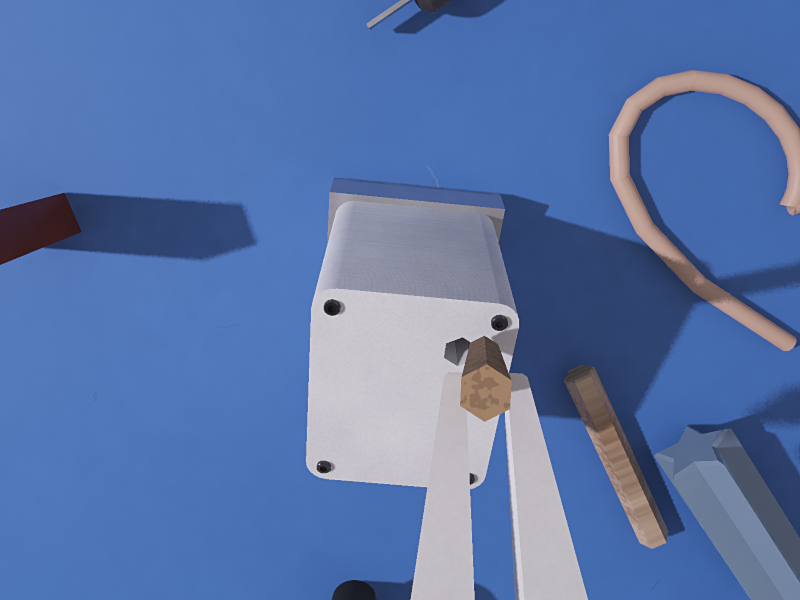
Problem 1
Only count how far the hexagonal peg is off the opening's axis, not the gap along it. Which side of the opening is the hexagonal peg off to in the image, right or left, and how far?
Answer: Right, 6 mm
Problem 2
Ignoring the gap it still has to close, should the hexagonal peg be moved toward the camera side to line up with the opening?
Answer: No
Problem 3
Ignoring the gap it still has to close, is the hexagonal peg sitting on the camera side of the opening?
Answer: Yes
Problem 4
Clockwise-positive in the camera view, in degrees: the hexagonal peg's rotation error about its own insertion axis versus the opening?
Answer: -5°
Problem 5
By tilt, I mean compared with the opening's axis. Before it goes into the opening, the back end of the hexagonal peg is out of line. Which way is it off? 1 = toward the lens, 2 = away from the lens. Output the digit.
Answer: 1
